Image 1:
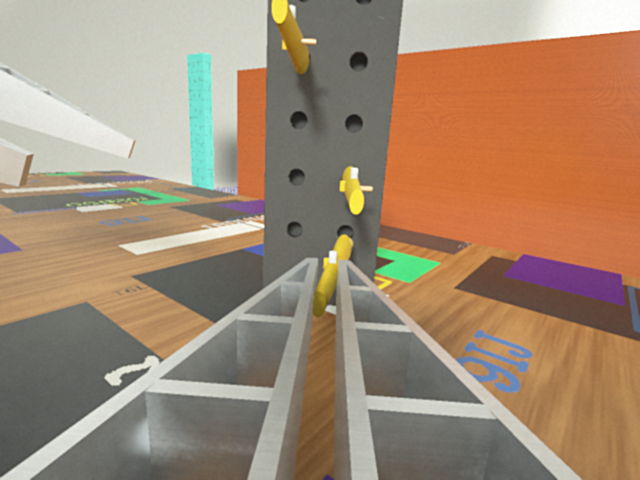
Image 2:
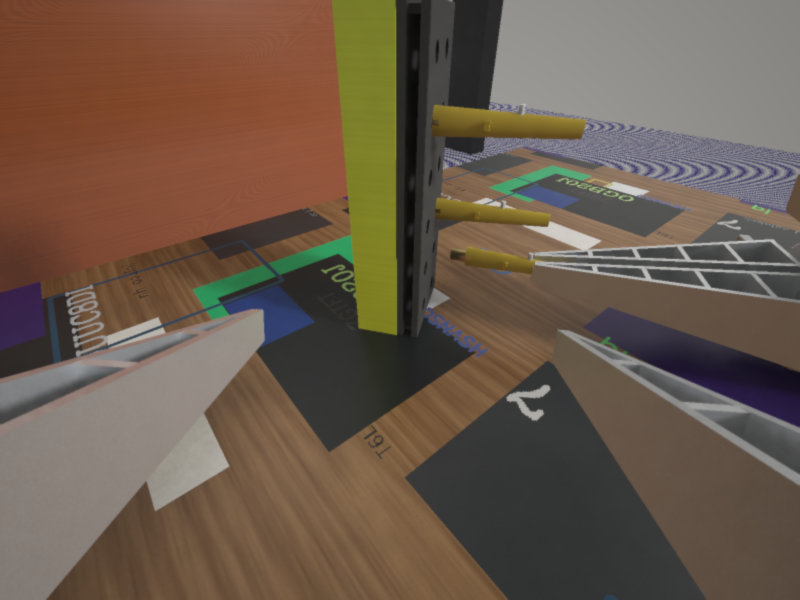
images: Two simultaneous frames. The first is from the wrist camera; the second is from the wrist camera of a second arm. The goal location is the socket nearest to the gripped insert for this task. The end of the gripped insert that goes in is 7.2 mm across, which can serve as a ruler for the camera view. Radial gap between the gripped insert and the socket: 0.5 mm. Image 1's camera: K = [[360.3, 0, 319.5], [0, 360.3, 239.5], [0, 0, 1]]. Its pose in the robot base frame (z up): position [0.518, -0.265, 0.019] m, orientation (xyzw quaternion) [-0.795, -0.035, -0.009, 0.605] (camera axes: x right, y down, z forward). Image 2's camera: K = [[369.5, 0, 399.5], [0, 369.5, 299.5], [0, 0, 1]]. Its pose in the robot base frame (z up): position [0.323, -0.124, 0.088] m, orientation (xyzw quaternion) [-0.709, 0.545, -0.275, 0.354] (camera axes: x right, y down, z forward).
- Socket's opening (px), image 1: x=345, y=232
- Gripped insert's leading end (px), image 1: x=345, y=244
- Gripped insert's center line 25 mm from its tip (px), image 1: x=338, y=258
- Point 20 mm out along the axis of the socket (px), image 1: x=346, y=244
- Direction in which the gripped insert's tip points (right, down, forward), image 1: [0.17, -0.22, 0.96]
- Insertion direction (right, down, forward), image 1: [0.04, -0.26, 0.96]
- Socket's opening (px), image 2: x=433, y=247
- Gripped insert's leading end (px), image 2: x=451, y=253
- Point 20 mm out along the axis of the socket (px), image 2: x=465, y=251
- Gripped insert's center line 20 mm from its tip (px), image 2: x=483, y=258
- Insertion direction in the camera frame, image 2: [-0.97, -0.16, 0.20]
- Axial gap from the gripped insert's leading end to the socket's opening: 11.5 mm
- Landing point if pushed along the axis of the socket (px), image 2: x=433, y=251
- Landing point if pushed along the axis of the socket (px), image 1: x=344, y=237

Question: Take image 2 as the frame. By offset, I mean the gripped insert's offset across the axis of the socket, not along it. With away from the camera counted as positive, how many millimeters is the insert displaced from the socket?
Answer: 1.1 mm

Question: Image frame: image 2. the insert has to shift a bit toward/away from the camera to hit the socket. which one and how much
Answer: toward, 1.1 mm

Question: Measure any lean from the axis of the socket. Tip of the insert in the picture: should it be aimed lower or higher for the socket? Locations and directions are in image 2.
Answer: lower

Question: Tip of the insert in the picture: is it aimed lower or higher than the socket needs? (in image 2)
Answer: higher

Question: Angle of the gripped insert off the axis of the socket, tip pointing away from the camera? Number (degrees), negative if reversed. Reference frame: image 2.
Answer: 8
